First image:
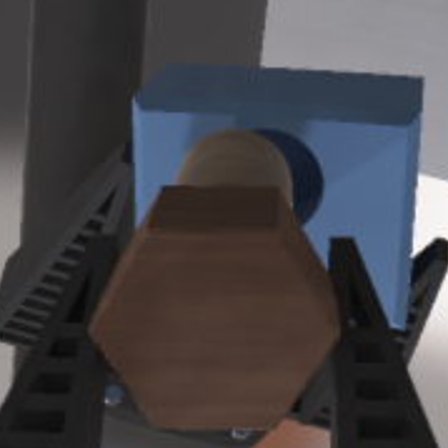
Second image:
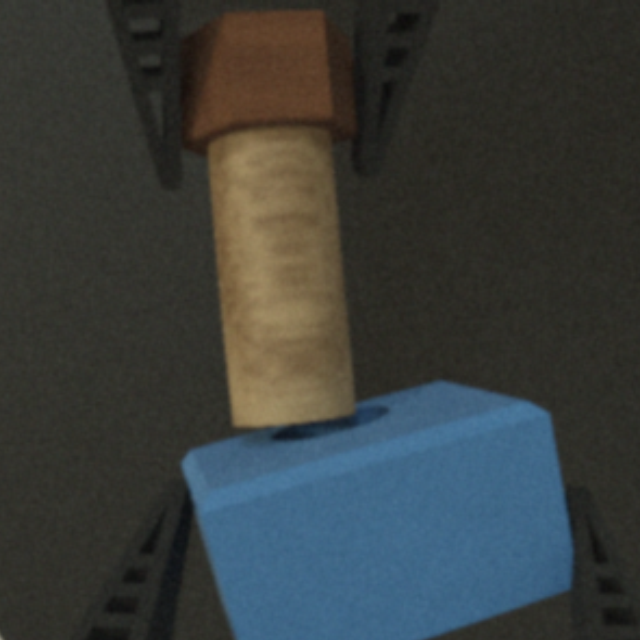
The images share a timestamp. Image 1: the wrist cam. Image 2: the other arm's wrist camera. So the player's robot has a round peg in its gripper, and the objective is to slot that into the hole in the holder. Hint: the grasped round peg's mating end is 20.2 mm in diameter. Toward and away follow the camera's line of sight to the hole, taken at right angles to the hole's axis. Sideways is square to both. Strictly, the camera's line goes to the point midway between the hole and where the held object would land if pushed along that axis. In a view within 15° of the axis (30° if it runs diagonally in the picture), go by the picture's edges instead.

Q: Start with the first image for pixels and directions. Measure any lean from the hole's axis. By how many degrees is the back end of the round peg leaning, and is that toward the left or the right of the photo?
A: 6.4°, toward the right.
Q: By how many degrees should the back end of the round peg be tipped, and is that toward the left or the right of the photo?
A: 6.4°, toward the left.
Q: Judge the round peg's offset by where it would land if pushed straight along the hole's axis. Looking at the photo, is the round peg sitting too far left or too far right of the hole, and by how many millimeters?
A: Too far left, 5.1 mm
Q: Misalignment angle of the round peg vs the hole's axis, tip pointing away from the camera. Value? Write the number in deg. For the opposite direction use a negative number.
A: 7.0
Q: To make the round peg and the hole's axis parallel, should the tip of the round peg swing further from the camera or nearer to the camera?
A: Nearer
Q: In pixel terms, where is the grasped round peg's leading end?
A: (234, 184)
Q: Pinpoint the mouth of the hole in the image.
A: (267, 183)
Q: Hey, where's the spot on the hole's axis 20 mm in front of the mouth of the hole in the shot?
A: (247, 223)
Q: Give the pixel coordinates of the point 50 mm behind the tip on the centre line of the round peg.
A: (219, 289)
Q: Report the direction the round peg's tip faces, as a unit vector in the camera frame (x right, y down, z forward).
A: [0.05, -0.38, 0.92]
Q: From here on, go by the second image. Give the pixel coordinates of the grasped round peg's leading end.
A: (294, 418)
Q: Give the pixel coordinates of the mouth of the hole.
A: (330, 423)
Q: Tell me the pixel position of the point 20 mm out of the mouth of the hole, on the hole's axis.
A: (301, 305)
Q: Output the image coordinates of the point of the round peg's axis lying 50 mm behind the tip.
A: (267, 119)
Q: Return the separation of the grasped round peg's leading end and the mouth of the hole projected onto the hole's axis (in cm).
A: 0.23 cm
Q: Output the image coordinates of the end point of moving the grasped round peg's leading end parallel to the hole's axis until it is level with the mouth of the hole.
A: (298, 431)
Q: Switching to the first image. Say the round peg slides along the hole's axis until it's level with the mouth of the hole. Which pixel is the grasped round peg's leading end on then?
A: (236, 179)
